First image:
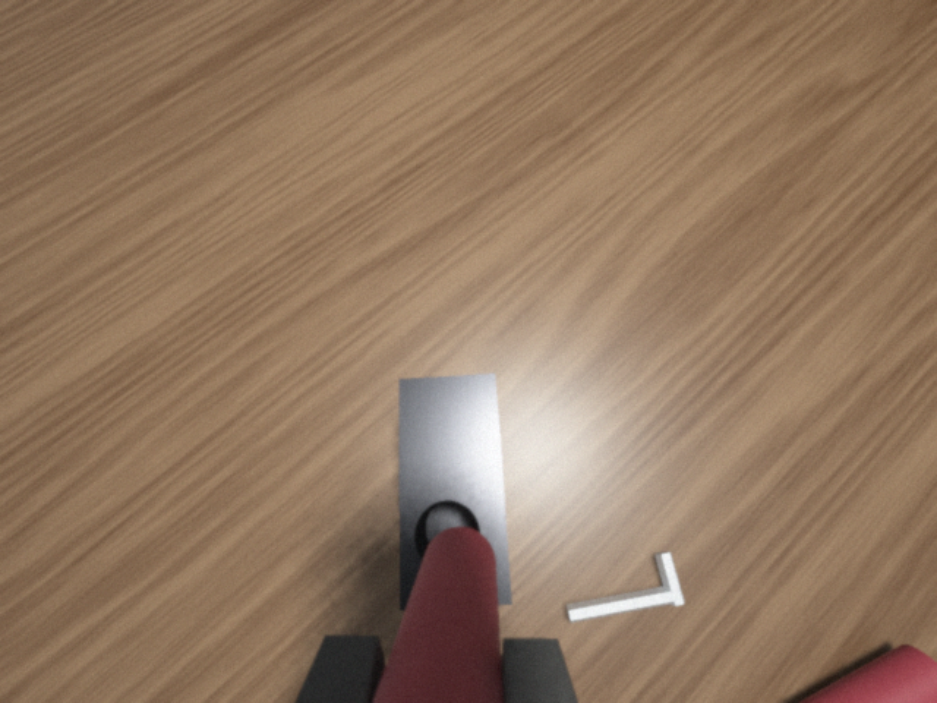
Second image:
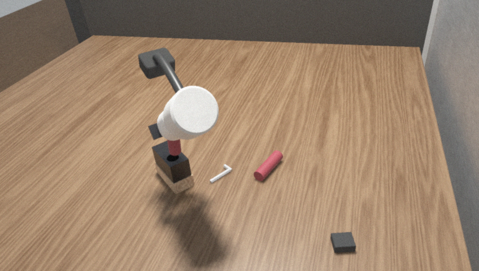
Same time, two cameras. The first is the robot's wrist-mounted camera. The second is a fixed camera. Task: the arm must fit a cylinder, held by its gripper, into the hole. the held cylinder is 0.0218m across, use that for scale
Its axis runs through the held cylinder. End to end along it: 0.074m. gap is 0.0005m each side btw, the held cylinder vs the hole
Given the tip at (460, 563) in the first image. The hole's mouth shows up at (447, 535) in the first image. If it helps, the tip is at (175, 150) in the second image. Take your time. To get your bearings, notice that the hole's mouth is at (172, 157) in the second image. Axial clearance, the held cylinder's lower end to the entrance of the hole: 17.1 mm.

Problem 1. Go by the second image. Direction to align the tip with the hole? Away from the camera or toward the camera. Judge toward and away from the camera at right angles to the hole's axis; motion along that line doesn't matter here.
away

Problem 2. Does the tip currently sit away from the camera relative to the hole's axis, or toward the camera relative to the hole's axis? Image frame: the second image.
toward

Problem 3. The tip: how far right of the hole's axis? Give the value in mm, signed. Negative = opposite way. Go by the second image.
6.7

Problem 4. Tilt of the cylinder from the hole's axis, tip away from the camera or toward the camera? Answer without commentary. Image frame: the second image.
away

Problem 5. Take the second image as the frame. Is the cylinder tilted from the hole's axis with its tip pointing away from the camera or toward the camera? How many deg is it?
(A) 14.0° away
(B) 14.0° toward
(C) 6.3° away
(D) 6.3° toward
A
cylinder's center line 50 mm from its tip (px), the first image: (444, 673)
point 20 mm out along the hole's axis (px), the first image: (443, 541)
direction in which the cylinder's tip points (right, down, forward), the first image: [0.04, 0.07, 1.00]
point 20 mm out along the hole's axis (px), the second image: (170, 148)
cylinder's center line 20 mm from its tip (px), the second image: (174, 143)
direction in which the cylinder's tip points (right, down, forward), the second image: [-0.04, 0.67, 0.74]
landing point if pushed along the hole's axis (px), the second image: (176, 158)
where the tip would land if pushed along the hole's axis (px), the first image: (462, 556)

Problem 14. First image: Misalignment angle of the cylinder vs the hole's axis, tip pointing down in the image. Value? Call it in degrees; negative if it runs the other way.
-14.3

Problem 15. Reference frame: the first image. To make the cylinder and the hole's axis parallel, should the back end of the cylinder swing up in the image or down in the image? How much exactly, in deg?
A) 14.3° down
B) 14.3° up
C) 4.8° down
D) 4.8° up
B
